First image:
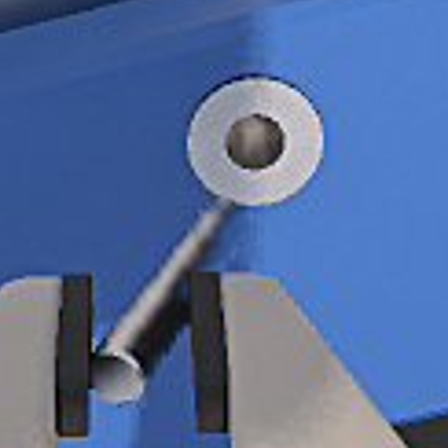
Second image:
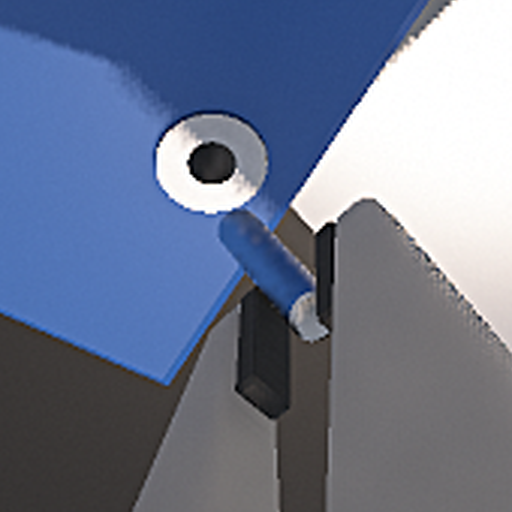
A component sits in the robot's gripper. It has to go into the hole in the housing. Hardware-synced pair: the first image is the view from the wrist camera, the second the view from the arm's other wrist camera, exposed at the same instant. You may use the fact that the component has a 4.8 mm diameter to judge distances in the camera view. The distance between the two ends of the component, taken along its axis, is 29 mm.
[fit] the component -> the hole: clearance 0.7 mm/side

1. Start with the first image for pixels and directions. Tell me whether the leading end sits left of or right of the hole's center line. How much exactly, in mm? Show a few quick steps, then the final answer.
Leading end at (226,220), hole at (255,142)
Gap along the axis ≈ 20.0 mm
Pushed straight in, it lands at (215,139)
Its miss has a component of 38.8 px left
Scale that way ≈ 9.78 px/mm
Offset = 38.8 / 9.78 = 4.0 mm
Final answer: left, 4.0 mm

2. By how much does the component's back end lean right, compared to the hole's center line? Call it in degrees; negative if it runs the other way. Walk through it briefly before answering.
Leading end at (226,220)
20 mm back along its center line: (153,321)
If it were straight, that would be at (240,324)
The difference has a component of 84.9 px left
At about 12.52 px/mm, that's 84.9 / 12.52 = 6.8 mm
Its back end leans asin(6.8 / 20) = 20° that way, so its leading end points right
Final answer: -20

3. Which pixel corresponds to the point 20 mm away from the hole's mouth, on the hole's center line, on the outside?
(271,223)

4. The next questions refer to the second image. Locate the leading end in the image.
(238,229)

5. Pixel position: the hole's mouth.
(211,163)

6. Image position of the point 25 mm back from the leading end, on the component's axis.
(302,301)

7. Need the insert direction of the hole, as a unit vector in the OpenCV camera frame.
[-0.07, -0.41, 0.91]

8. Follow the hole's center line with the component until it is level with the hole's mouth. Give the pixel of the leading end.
(236,144)

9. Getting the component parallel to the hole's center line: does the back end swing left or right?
left

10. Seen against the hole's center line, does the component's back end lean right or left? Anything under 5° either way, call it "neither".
right

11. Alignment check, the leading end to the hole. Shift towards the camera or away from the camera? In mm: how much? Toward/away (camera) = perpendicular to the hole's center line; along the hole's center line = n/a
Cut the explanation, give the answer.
away, 2.7 mm

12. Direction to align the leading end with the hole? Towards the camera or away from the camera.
away
